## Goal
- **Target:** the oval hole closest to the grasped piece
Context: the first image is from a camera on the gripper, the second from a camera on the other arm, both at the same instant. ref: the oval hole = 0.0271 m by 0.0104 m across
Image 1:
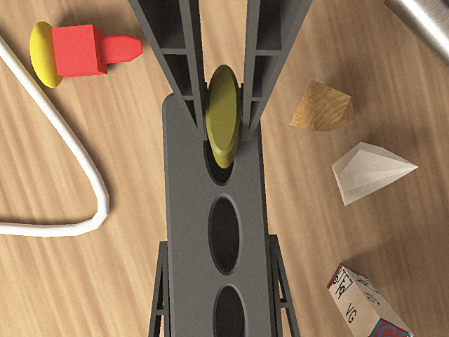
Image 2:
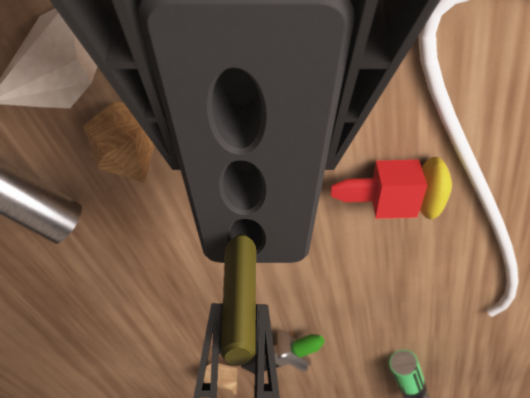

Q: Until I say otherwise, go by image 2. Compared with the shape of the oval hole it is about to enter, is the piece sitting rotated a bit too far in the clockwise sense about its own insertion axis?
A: Yes

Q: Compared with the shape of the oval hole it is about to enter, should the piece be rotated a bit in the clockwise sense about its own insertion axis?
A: No
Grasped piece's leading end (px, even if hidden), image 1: (225, 132)
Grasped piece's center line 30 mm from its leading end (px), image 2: (238, 343)
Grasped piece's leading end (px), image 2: (240, 249)
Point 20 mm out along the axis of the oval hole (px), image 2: (245, 300)

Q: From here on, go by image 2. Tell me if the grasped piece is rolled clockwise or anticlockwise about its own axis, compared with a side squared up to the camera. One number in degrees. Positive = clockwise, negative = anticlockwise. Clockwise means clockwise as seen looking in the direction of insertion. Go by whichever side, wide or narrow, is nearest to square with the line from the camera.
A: 2
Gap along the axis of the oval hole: 2 mm
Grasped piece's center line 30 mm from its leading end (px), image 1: (223, 111)
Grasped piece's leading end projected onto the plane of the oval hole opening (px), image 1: (225, 133)
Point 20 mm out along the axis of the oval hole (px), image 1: (218, 135)

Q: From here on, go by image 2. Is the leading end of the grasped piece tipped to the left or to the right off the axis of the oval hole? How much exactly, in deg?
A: 0°

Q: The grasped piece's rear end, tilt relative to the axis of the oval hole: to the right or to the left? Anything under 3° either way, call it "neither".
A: neither
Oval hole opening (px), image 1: (220, 146)
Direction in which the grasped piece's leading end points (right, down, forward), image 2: [0.00, -0.87, 0.49]

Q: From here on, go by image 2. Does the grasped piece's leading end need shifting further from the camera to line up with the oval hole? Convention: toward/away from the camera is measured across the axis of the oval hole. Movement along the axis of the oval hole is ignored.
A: No

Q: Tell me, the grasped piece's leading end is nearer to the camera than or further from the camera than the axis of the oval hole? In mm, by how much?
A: Further, 5 mm
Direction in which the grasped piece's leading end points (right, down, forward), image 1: [0.02, 0.11, 0.99]
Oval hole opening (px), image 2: (246, 239)
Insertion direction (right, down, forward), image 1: [0.02, 0.13, 0.99]
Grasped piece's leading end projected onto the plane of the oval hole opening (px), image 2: (240, 245)
